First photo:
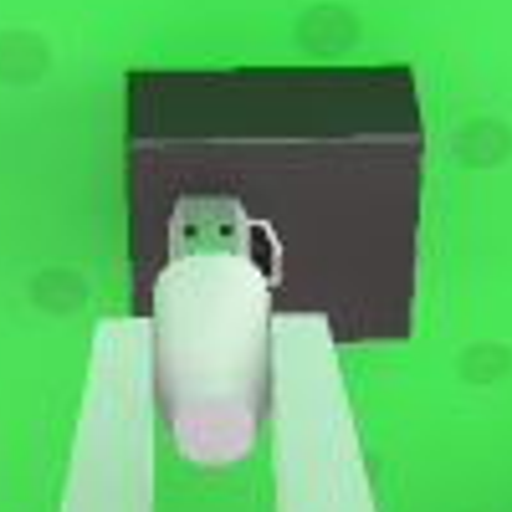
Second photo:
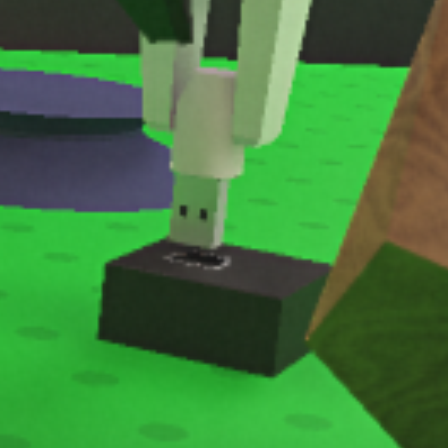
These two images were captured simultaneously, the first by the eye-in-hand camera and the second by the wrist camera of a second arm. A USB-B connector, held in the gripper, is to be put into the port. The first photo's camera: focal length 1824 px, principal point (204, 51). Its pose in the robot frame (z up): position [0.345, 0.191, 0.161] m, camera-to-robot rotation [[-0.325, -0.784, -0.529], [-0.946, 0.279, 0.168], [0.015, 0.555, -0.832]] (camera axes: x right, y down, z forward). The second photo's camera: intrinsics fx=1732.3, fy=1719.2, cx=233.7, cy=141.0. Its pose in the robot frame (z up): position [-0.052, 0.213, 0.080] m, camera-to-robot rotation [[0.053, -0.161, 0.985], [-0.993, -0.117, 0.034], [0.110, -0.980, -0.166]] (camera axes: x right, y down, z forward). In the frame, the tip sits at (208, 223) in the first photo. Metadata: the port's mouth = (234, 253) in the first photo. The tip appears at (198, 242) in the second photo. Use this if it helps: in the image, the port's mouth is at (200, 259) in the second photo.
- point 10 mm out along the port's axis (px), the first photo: (237, 317)
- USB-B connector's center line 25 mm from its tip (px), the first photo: (213, 396)
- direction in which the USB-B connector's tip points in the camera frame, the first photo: [-0.02, -0.56, 0.83]
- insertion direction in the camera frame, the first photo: [-0.02, -0.56, 0.83]
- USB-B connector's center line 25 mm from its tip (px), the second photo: (214, 97)
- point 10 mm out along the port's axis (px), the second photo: (206, 200)
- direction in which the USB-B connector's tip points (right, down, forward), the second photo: [-0.11, 0.98, 0.17]
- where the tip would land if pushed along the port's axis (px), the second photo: (197, 250)
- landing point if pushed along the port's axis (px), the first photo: (208, 214)
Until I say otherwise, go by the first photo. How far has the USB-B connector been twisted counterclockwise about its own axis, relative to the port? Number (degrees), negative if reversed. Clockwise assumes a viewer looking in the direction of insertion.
0
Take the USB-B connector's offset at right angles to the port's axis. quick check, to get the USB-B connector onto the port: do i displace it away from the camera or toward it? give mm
away from the camera, 5 mm
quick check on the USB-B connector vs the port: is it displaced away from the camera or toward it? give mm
toward the camera, 5 mm
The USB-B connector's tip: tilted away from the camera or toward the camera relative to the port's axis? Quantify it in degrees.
0°
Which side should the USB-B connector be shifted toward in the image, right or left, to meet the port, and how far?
Right, 3 mm
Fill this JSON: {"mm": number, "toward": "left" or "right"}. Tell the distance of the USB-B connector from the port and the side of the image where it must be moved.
{"mm": 3, "toward": "right"}
